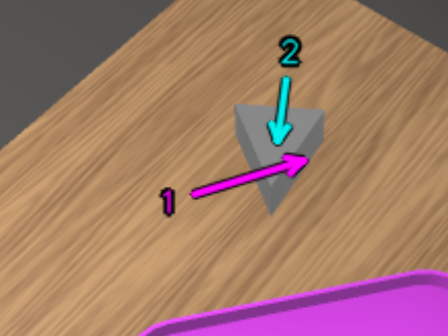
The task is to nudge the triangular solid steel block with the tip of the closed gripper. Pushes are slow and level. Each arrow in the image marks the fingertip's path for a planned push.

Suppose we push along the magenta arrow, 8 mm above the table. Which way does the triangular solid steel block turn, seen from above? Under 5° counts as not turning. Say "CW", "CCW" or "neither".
CCW
